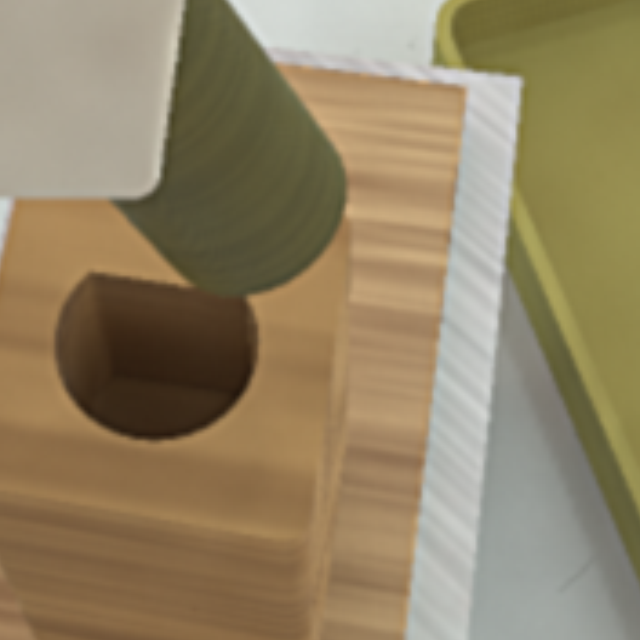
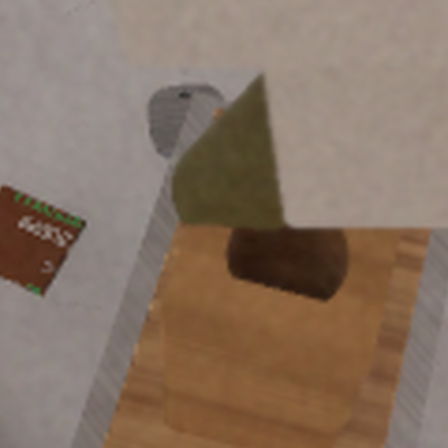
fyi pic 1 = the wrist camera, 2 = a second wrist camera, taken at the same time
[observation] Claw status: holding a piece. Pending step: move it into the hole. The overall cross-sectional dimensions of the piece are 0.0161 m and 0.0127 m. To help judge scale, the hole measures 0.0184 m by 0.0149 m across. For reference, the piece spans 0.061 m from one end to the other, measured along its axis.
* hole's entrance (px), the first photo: (155, 341)
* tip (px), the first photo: (250, 203)
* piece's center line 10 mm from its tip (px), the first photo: (201, 143)
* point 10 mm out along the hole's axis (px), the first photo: (147, 296)
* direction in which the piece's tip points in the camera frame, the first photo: [0.46, 0.54, 0.71]
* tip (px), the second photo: (230, 193)
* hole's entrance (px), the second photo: (288, 254)
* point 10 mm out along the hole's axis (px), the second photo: (293, 227)
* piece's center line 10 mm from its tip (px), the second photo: (259, 167)
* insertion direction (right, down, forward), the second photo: [-0.13, 0.51, 0.85]
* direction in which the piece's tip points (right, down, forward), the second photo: [-0.46, 0.40, 0.80]
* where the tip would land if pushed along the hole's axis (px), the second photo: (224, 261)
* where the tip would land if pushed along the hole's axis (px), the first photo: (259, 319)

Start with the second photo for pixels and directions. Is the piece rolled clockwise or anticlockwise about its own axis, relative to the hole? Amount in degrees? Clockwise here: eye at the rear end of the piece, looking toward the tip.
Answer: anticlockwise, 19.7°

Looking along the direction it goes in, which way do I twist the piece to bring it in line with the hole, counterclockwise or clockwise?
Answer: Twist it 19.7° clockwise.

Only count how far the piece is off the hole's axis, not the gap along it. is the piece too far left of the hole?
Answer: yes

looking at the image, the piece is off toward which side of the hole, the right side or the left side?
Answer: the left side

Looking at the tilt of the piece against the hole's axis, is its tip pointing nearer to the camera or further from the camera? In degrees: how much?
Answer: further, 2.2°

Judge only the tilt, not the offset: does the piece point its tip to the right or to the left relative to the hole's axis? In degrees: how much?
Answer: left, 19.9°

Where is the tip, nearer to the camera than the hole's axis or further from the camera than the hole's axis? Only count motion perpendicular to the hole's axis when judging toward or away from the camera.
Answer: nearer

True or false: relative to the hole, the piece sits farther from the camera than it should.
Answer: False
